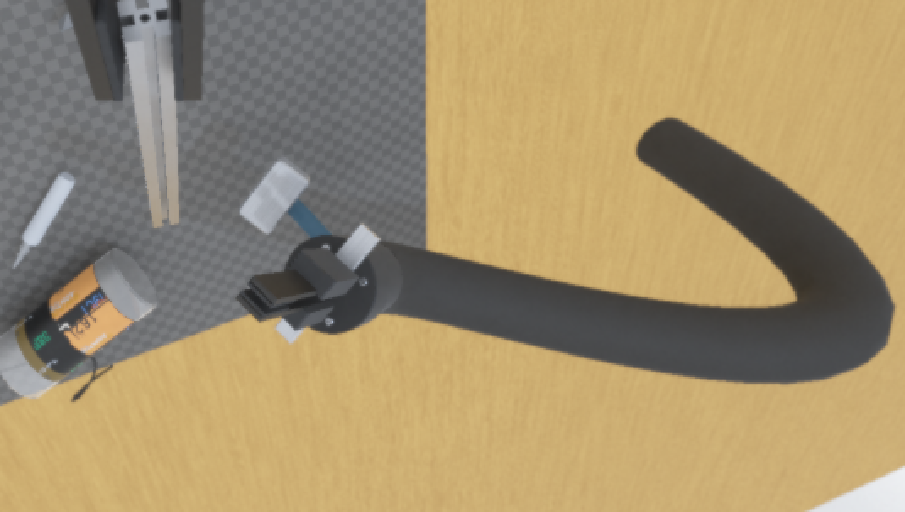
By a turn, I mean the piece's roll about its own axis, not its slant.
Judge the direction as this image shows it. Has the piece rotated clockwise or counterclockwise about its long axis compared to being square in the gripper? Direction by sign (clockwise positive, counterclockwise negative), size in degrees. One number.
-12
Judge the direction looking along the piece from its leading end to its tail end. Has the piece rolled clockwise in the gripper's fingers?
yes
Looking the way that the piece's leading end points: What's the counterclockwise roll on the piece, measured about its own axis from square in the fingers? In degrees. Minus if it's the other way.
12
